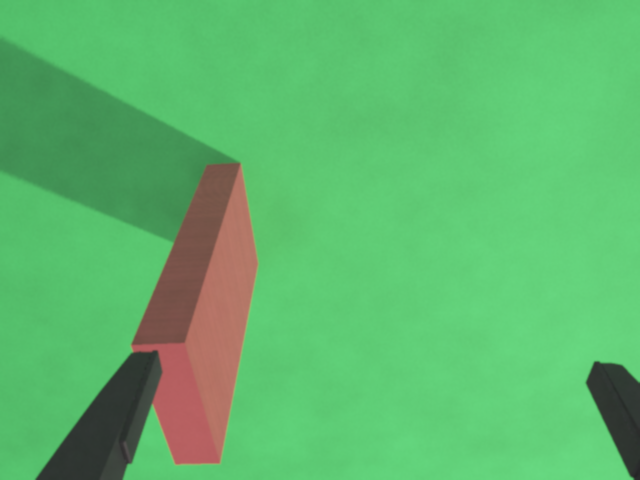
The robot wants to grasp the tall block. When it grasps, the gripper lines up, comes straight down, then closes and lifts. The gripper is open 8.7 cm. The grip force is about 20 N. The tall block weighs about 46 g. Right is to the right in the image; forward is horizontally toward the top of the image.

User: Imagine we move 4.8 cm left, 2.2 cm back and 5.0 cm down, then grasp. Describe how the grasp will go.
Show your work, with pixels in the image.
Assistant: Open fingertips: (56, 288) and (344, 294)
Their height above the table: 5.0 cm
Way in: clear.
The fingers overlap it by 4.0 cm from their tips.
Width at the pads: 1.3 cm
Once gripped, the pads press on it head-on.
Weight: about 46 g
Center of mass: (212, 293), 0.5 cm horizontally from the middle of where it's gripped
The pads can hold that.
Answer: It's held firmly, and lifts cleanly.

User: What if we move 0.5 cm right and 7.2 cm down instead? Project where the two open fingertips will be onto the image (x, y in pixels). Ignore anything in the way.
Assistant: (237, 188) and (517, 194)

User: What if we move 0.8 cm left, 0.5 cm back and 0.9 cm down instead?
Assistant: (139, 346) and (531, 356)

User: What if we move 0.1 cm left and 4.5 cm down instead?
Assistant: (201, 236) and (523, 243)

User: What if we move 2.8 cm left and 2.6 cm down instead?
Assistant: (73, 279) and (430, 287)
